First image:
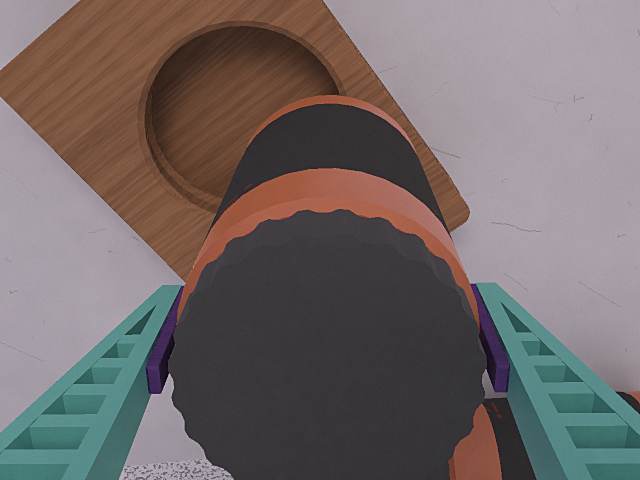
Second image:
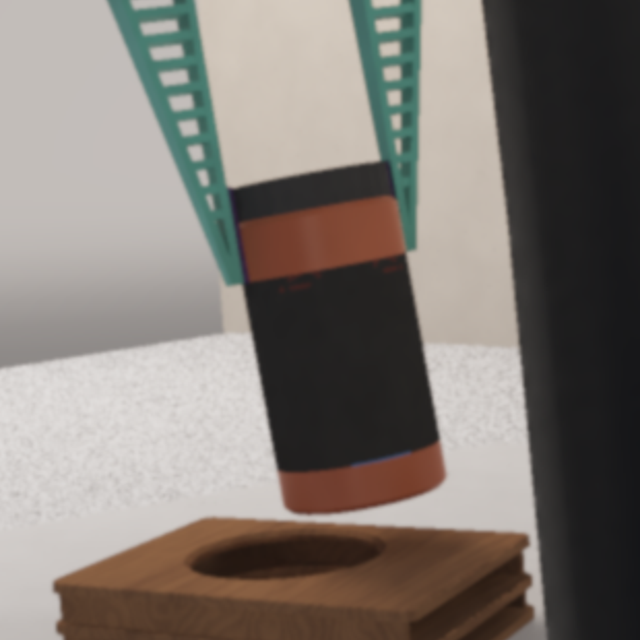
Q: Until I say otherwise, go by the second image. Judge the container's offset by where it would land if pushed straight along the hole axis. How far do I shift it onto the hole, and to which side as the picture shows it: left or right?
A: 29.3 mm to the left

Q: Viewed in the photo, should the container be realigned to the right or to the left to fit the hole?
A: Left

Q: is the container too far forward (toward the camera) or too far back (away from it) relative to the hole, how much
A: too far forward, 1.5 mm

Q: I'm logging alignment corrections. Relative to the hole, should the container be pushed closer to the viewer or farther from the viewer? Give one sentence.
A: It should be pushed farther from the viewer.

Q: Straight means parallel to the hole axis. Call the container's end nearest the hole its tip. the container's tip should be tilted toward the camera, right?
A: no

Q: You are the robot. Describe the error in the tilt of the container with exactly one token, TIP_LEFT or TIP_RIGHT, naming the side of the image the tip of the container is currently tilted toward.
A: TIP_RIGHT

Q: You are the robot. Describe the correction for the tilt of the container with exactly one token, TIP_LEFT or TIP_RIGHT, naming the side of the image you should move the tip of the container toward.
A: TIP_LEFT

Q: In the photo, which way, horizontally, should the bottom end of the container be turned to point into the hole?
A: Left
